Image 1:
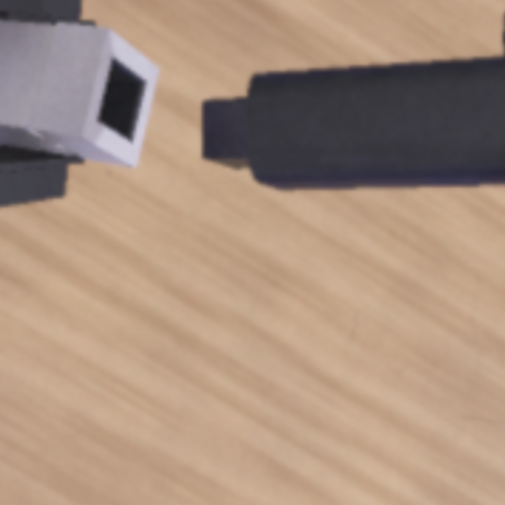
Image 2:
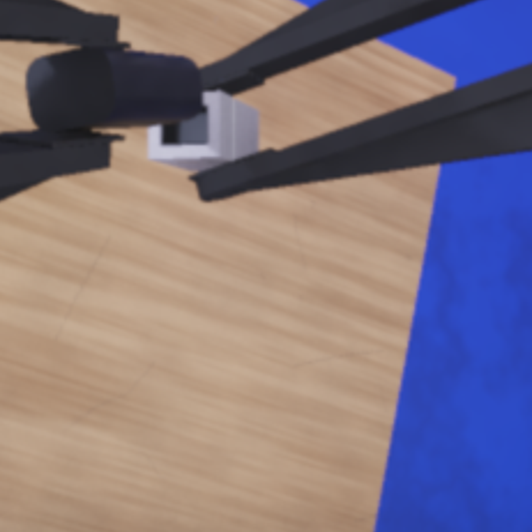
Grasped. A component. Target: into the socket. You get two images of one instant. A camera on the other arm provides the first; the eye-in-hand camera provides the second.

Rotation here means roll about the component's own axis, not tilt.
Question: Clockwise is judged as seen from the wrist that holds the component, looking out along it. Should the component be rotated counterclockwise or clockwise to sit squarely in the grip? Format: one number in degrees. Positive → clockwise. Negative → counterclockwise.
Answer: 15

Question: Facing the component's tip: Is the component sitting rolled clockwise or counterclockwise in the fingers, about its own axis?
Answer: Clockwise
